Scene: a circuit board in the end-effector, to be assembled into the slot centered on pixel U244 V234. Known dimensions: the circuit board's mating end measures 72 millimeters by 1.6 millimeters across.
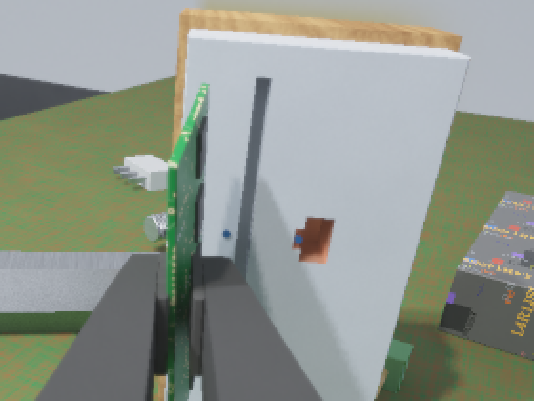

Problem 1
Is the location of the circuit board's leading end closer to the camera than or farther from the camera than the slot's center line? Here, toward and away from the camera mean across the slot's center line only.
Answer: closer
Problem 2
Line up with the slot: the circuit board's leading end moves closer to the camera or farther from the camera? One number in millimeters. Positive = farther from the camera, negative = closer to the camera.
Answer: 2
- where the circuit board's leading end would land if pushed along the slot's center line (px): (200, 228)
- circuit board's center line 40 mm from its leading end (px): (172, 340)
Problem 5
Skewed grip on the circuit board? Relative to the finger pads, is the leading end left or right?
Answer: right
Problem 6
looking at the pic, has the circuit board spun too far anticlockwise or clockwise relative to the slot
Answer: anticlockwise
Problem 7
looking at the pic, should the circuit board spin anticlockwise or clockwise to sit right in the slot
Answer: clockwise
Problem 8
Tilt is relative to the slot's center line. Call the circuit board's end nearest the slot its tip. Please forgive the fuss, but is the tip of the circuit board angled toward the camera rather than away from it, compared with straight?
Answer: Yes
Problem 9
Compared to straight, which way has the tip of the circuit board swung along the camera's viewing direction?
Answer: Toward the camera
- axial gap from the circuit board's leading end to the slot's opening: 6 mm
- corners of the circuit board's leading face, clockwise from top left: (201, 90), (209, 90), (198, 347), (192, 346)
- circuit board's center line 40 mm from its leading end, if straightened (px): (193, 319)
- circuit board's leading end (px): (199, 237)
